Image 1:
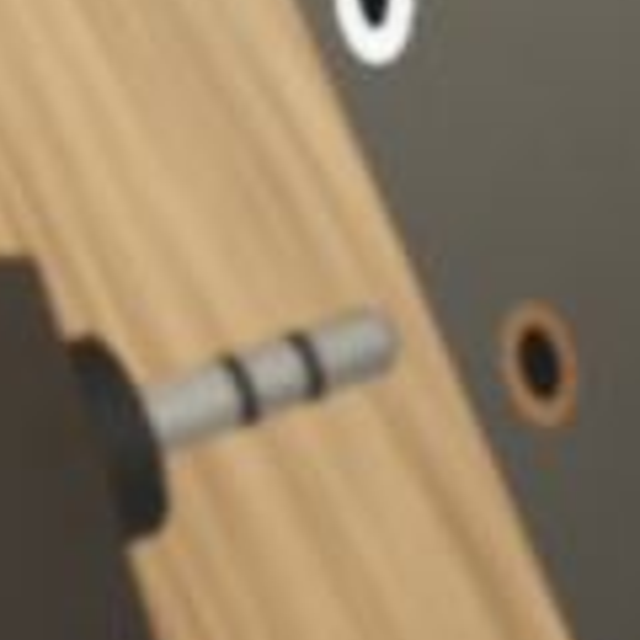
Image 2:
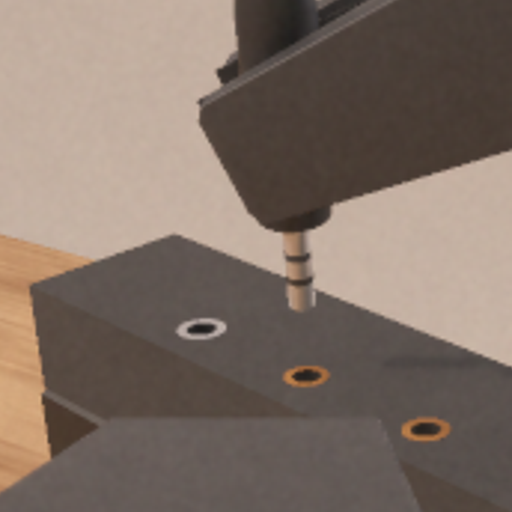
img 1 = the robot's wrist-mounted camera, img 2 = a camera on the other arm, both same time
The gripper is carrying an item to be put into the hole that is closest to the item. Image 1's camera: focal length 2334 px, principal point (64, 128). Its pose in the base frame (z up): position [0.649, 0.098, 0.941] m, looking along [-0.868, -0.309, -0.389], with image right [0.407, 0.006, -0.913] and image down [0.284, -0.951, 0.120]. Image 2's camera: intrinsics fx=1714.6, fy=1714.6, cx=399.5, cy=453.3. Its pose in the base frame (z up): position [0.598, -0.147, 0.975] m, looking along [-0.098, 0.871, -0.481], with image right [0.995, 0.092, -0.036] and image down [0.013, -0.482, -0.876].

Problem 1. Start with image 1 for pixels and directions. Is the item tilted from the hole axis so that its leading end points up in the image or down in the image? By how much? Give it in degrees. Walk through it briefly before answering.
Leading end at (383, 336)
10 mm back along its center line: (197, 405)
If it were straight, that would be at (194, 370)
The difference has a component of 34.4 px down in the image
At about 22.13 px/mm, that's 34.4 / 22.13 = 1.6 mm
Its rear end leans asin(1.6 / 10) = 9° that way, so its leading end points up in the image
Answer: Up, 9°

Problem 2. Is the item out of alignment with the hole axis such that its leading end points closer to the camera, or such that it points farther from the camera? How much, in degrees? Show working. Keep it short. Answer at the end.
If it were straight, the item would be seen about 60° from end-on
It's seen about 64° from end-on
Its rear end leans 64 - 60 = 4° farther from the camera, so its leading end points closer to the camera
Answer: Closer, 4°
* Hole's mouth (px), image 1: (539, 363)
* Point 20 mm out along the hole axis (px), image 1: (172, 433)
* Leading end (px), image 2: (302, 306)
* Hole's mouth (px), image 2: (306, 376)
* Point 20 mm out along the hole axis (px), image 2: (296, 233)
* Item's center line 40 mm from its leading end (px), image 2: (276, 17)
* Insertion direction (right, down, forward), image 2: [0.04, 0.88, 0.48]
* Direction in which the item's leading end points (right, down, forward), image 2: [0.04, 0.78, 0.62]
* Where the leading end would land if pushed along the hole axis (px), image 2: (306, 367)
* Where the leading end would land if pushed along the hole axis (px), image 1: (538, 308)
